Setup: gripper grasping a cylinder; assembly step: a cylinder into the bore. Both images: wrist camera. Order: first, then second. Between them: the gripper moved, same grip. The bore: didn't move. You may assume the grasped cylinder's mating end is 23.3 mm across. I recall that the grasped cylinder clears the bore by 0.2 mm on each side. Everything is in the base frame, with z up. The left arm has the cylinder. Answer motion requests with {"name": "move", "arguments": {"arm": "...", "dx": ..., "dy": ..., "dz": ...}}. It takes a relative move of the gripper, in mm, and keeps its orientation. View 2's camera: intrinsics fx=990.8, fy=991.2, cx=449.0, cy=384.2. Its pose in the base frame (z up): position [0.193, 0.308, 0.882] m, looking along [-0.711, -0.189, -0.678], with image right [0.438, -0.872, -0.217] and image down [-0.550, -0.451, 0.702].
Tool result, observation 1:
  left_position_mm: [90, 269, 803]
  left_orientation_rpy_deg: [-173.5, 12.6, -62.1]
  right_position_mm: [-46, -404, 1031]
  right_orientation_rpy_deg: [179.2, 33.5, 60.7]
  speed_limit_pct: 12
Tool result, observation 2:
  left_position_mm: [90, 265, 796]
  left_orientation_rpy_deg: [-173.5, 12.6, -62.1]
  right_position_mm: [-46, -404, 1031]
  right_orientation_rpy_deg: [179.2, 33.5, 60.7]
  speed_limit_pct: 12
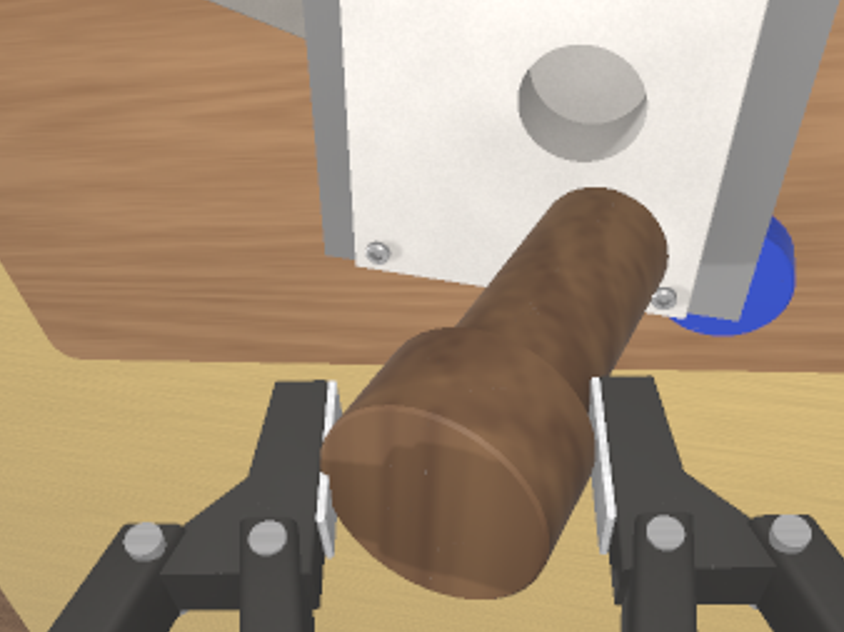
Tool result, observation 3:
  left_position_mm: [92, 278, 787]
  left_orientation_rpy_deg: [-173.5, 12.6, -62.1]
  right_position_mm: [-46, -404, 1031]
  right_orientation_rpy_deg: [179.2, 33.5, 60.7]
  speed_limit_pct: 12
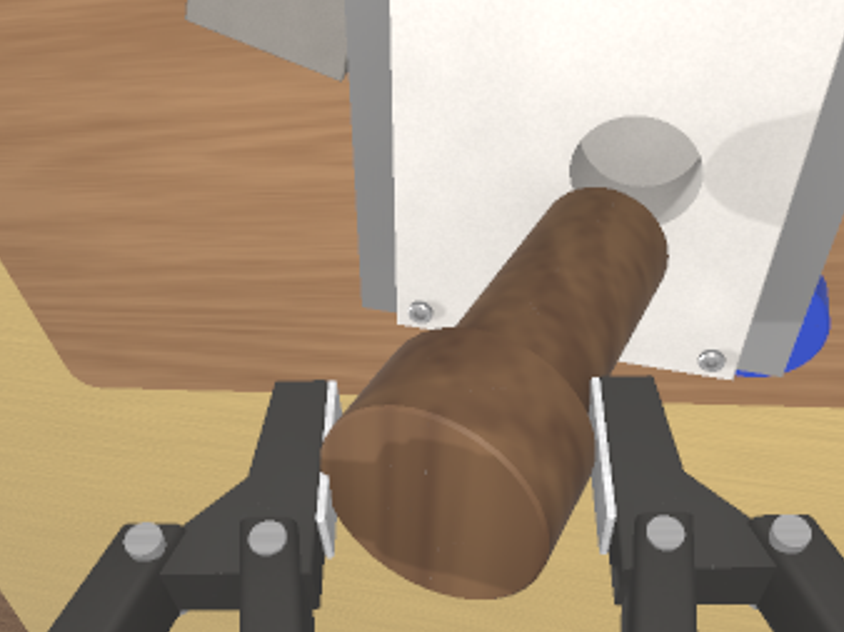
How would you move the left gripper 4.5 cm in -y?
{"name": "move", "arguments": {"arm": "left", "dx": 0, "dy": -45, "dz": 0}}
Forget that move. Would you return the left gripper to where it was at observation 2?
{"name": "move", "arguments": {"arm": "left", "dx": -2, "dy": -13, "dz": 9}}
